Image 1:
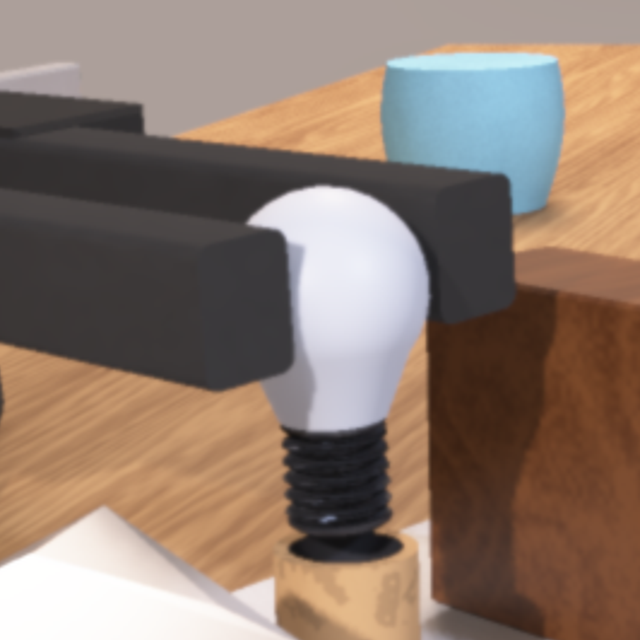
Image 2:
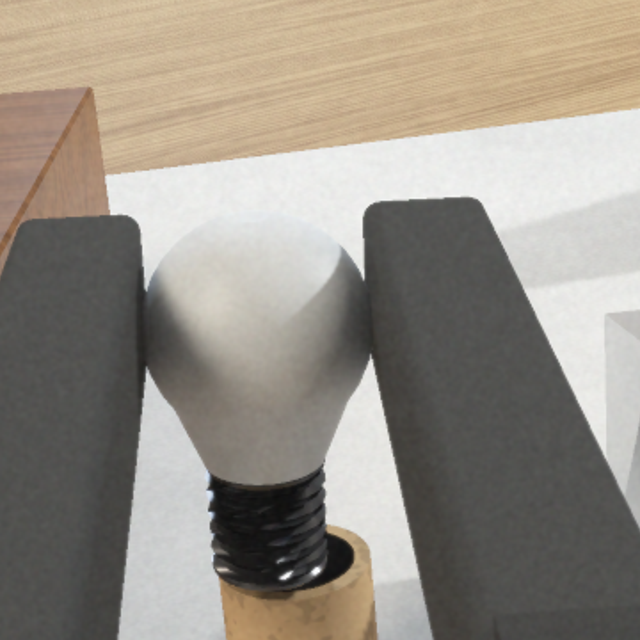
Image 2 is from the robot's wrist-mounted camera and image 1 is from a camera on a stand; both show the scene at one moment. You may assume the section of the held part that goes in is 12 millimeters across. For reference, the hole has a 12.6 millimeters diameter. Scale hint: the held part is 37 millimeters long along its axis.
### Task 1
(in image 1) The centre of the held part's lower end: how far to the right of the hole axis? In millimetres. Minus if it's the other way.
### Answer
-1
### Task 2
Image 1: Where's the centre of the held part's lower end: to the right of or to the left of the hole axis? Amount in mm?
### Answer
1 mm left
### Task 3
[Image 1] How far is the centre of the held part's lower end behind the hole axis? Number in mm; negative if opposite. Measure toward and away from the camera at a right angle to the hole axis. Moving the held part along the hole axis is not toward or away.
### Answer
4
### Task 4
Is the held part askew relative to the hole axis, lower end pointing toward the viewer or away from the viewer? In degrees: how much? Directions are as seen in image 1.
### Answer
2 degrees away
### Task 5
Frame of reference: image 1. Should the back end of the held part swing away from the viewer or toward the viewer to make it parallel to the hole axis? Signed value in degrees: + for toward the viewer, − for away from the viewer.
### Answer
-2
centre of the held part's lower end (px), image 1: (339, 521)
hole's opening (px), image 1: (345, 546)
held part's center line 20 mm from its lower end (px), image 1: (328, 343)
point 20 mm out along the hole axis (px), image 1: (341, 366)
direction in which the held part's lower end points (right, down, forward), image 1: [0.07, 0.96, 0.26]
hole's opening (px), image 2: (294, 559)
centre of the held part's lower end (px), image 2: (270, 564)
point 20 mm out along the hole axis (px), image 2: (275, 382)
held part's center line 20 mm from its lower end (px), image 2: (260, 382)
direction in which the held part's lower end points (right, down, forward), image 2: [0.04, 0.93, 0.37]
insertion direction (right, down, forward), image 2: [0.08, 0.93, 0.37]
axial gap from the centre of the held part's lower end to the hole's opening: 2 mm
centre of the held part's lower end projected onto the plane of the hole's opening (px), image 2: (272, 578)
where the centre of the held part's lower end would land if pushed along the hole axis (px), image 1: (340, 536)
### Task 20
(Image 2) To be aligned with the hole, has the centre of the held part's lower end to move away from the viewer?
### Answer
yes
